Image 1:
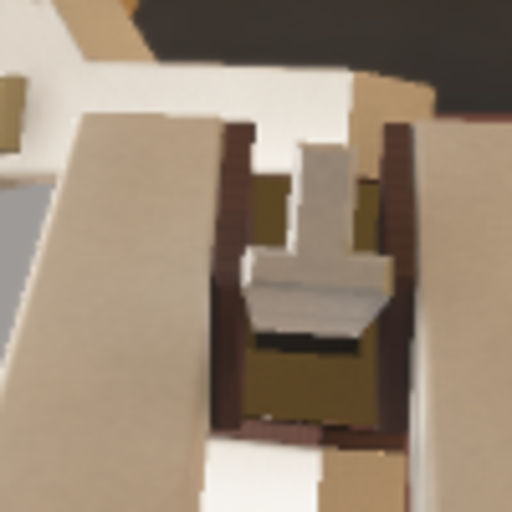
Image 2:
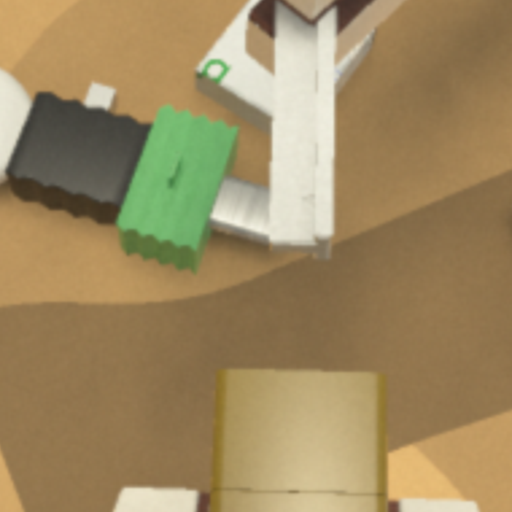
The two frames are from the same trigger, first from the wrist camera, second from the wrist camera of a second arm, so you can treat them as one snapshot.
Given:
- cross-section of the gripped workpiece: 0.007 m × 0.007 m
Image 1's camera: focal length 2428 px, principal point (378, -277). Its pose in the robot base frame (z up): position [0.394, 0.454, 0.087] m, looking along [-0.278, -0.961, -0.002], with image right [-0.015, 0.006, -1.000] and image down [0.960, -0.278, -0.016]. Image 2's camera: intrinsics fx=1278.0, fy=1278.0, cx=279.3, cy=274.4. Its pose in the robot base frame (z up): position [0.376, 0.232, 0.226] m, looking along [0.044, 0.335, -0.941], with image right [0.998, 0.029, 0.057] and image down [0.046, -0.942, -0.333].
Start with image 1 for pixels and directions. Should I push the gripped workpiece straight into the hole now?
Yes. It's lined up and straight, so push it straight in.

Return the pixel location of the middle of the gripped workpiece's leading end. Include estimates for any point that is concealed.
(309, 281)

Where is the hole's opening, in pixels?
(310, 298)

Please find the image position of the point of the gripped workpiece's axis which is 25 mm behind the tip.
(314, 256)

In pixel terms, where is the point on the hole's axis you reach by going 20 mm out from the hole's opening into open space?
(311, 284)

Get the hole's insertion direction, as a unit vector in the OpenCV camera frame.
[-0.03, 0.28, 0.96]

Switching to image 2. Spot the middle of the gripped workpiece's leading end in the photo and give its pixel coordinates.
(299, 248)

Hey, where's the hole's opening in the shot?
(299, 394)

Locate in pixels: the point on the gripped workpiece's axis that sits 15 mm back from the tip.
(302, 130)

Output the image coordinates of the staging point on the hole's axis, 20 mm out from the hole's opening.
(303, 224)

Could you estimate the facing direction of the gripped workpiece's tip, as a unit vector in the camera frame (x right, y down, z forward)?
[-0.03, 0.93, -0.36]

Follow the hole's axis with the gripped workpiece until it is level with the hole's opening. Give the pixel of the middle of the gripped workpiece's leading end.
(296, 393)

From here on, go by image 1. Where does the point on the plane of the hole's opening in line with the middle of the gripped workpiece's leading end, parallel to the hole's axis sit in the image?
(308, 293)

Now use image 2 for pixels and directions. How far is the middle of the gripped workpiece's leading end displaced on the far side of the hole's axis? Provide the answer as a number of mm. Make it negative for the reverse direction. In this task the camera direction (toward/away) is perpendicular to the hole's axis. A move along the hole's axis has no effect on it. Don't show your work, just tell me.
-0.2
